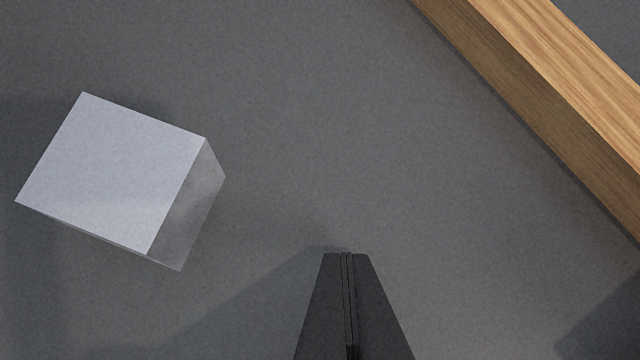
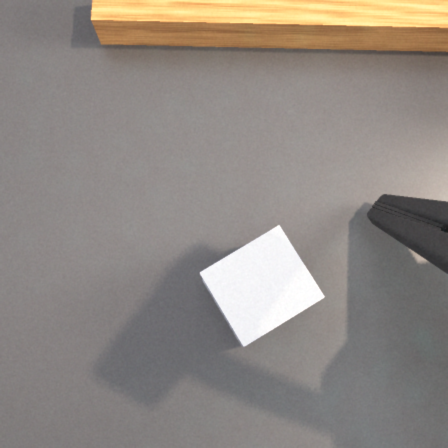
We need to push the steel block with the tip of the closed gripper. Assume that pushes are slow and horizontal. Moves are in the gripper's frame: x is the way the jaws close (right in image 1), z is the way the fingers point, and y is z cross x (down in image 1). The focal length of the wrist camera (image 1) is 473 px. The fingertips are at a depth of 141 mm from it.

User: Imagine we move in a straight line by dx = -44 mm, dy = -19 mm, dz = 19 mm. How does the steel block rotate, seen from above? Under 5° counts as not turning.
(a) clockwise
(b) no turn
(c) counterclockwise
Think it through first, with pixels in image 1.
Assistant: The push goes from (345, 260) to (208, 171).
In image 1, it goes mostly left.
The center of mass is at (134, 187). Projected to the push's height, it's at (144, 195).
The push's line passes above the center of mass.
Pushing left, above the center of mass, turns it counterclockwise.
Answer: c
